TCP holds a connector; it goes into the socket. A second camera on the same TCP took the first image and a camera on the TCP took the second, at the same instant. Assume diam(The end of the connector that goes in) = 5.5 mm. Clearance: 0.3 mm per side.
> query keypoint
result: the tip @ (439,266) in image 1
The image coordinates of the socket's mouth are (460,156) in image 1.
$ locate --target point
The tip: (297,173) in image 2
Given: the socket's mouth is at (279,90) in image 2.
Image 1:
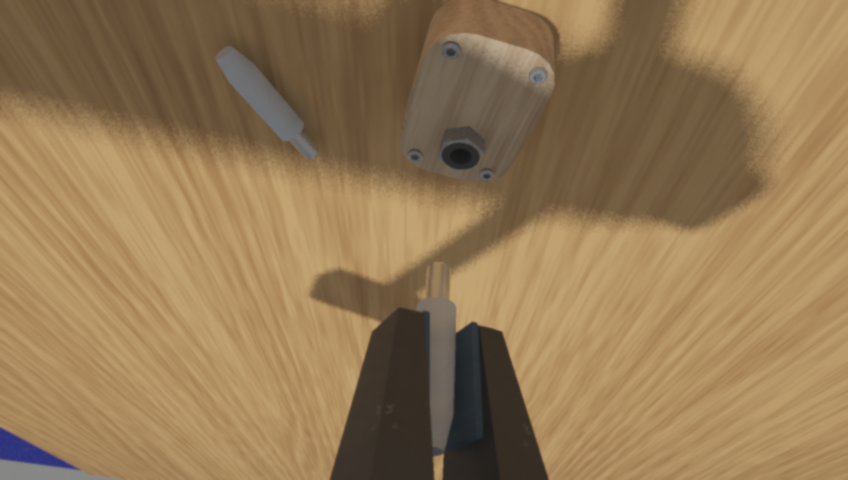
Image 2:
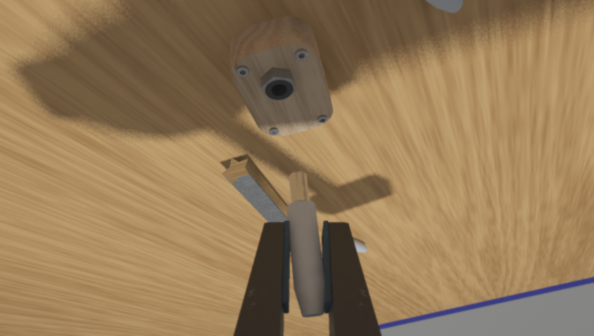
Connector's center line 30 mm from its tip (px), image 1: (432,390)
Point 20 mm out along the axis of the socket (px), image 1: (454,214)
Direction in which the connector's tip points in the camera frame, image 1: [0.06, -0.77, 0.64]
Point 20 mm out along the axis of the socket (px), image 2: (284,133)
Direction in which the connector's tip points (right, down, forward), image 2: [-0.10, -0.87, 0.49]
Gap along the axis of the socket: 36.3 mm
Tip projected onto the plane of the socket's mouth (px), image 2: (285,89)
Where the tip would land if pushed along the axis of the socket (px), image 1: (453,153)
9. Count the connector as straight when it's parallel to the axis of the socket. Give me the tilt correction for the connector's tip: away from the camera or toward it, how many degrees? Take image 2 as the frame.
Away from the camera, 4.4°
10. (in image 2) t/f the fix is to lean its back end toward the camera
true
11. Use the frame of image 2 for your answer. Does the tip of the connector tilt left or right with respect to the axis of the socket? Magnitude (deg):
Right, 1.6 degrees
